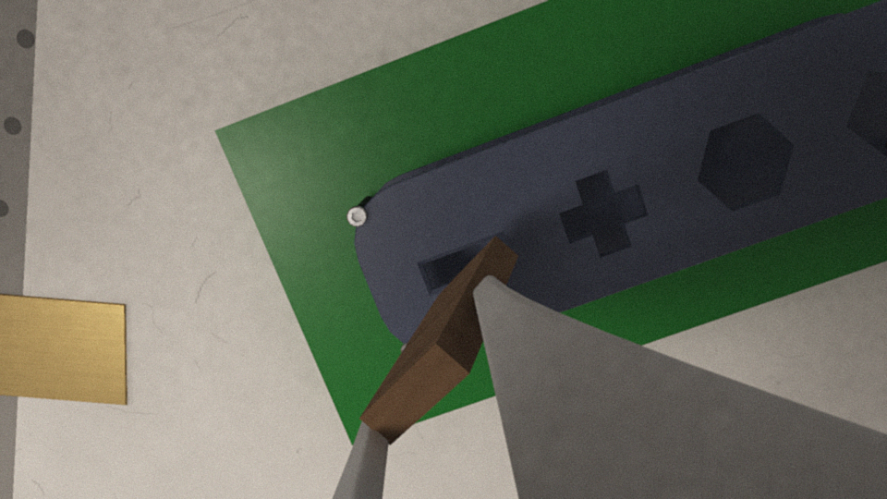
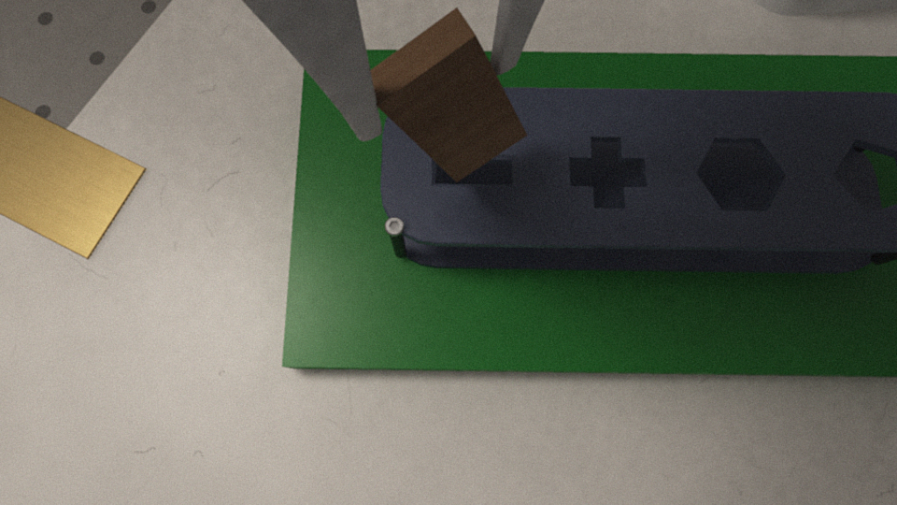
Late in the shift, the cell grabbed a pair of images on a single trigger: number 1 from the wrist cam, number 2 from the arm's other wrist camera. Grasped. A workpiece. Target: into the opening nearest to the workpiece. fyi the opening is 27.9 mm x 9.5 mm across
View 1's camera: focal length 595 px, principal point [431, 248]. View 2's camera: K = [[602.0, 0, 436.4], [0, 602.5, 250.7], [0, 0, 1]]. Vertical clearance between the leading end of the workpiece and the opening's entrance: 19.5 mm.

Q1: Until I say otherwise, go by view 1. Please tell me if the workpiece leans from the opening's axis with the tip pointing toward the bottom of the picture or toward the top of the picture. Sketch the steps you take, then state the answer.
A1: Tip at [477, 275]
50 mm back along its center line: [430, 362]
If it were straight, that would be at [494, 331]
The difference has a component of 35.8 px toward the bottom of the picture
At about 4.28 px/mm, that's 35.8 / 4.28 = 8.4 mm
Its rear end leans asin(8.4 / 50) = 10° that way, so its tip points toward the top of the picture
So: Up
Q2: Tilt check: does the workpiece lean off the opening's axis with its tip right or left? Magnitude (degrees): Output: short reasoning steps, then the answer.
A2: Tip at [477, 275]
50 mm back along its center line: [430, 362]
If it were straight, that would be at [494, 331]
The difference has a component of 63.0 px left
At about 4.52 px/mm, that's 63.0 / 4.52 = 13.9 mm
Its rear end leans asin(13.9 / 50) = 16° that way, so its tip points right
So: 16° right
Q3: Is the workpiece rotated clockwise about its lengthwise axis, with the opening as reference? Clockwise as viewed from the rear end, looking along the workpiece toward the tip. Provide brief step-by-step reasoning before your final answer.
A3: Across its tip, its midline runs from [466, 266] to [488, 285]
Matched to the opening, that would run from [472, 262] to [482, 289]
So it's rolled about 29° counterclockwise
So: No
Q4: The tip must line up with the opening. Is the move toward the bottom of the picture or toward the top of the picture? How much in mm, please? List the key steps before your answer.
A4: Tip at [477, 275], opening at [466, 263]
Gap along the axis ≈ 19.5 mm
Pushed straight in, it lands at [472, 261]
Its miss has a component of 2.3 px toward the top of the picture
Scale that way ≈ 2.94 px/mm
Offset = 2.3 / 2.94 = 0.8 mm
So: 0.8 mm down
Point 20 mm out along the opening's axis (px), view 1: [470, 278]
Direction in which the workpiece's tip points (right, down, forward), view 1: [0.28, -0.35, 0.89]
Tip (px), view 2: [484, 148]
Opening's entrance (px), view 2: [474, 170]
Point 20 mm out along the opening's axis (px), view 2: [478, 147]
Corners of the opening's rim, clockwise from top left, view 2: [435, 157], [513, 158], [513, 183], [435, 182]
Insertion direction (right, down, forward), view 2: [0.00, 0.24, 0.97]
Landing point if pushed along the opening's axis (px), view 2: [480, 170]
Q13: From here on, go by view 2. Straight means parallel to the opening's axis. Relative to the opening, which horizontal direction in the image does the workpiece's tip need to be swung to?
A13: Left
